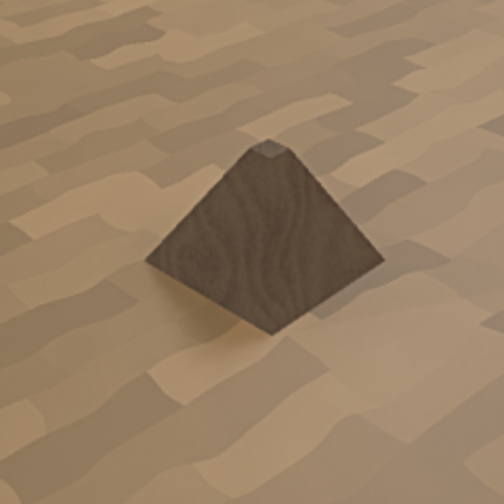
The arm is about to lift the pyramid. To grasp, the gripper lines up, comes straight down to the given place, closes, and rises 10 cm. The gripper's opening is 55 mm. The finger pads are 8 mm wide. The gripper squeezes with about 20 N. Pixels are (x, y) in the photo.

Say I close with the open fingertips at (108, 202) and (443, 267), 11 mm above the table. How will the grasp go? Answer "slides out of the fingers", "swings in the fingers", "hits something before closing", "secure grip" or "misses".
slides out of the fingers
